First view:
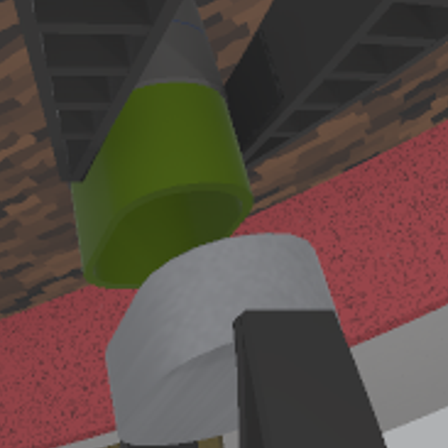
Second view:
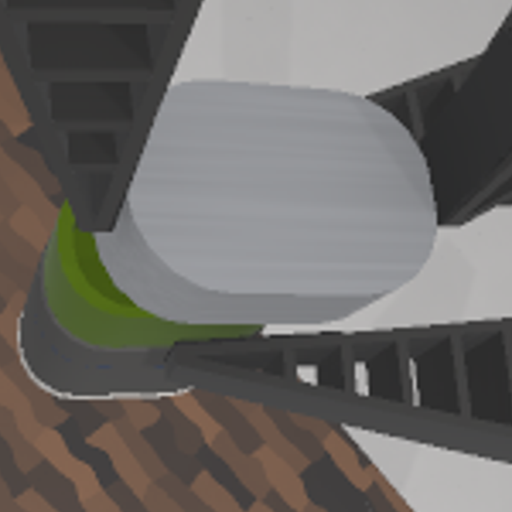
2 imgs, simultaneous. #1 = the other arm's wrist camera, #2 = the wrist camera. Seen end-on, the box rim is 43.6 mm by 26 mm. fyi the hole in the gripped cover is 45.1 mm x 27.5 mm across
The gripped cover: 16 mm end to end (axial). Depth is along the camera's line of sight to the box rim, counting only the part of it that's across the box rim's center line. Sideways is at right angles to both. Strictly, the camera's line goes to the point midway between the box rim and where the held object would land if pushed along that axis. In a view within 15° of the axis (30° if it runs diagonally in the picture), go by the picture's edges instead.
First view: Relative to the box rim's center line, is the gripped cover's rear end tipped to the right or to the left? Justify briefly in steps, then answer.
Leading end at (205, 311)
10 mm back along its center line: (218, 365)
If it were straight, that would be at (215, 367)
The difference has a component of 3.5 px to the right
At about 5.99 px/mm, that's 3.5 / 5.99 = 0.6 mm
Its rear end leans asin(0.6 / 10) = 3° that way, so its leading end points to the left
=> right

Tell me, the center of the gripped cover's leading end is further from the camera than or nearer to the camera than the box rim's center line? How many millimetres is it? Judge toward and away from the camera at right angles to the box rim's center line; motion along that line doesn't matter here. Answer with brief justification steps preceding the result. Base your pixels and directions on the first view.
The first view: leading end at (205, 311), box rim at (164, 243)
The second view: leading end at (245, 224), box rim at (189, 239)
Let g be the gap along the axis, d the offset away from the first view's camera, and s the offset to the right in the first view
s ≈ 4.9 mm
In the first view it looks 13.0 mm out along the axis: 0.92 g + 0.39 d - 0.01 s = 13.0
In the second view it looks 6.6 mm out along the axis: 0.41 g - 0.81 d - 0.42 s = 6.6
Solving: g = 15.4 mm, d = -2.9 mm
=> 2.9 mm nearer

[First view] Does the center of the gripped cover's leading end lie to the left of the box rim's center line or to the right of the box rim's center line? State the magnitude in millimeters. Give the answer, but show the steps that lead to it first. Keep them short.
Leading end at (205, 311), box rim at (164, 243)
Gap along the axis ≈ 15.4 mm
Pushed straight on, it lands at (189, 230)
Its miss has a component of 26.8 px to the right
Scale that way ≈ 5.46 px/mm
Offset = 26.8 / 5.46 = 4.9 mm
=> 4.9 mm right

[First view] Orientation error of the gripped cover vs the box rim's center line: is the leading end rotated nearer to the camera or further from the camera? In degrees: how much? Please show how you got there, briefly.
If it were straight, the gripped cover would be seen about 73° from end-on
It's seen about 66° from end-on
Its rear end leans 73 - 66 = 7° nearer to the camera, so its leading end points further from the camera
=> 7° further
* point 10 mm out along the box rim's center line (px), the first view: (173, 294)
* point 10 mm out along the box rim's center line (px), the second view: (204, 217)
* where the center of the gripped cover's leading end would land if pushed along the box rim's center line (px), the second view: (218, 257)

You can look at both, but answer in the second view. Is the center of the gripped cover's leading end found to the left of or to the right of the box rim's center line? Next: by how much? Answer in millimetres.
4.7 mm right

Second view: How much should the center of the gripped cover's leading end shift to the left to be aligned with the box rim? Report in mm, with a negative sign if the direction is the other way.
4.7

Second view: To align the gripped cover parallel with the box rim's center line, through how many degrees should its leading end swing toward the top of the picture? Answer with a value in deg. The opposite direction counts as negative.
0
